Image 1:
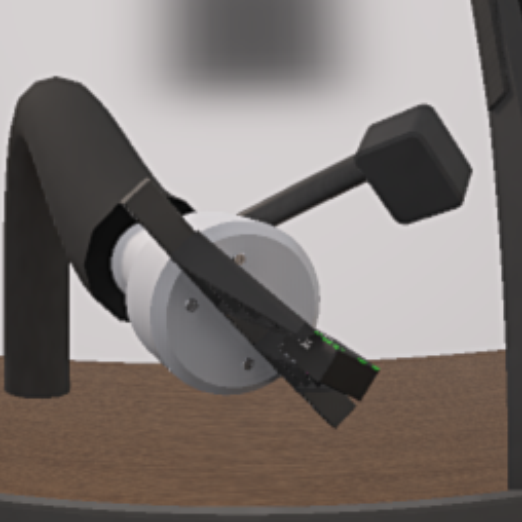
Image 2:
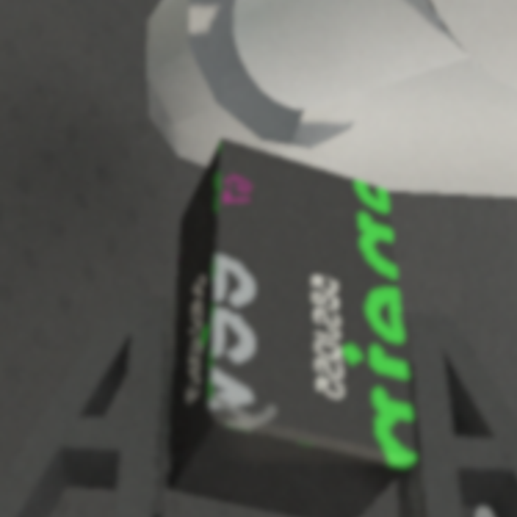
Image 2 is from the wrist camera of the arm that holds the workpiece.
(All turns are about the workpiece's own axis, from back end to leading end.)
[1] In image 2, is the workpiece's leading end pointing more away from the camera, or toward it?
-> away
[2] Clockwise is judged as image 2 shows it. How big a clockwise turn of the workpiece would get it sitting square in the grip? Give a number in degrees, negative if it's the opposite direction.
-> -17
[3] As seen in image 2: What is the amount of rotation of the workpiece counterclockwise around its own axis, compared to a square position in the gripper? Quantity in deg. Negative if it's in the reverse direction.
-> -17
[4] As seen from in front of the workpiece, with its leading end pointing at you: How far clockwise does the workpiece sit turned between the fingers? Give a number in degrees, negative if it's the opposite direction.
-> -17
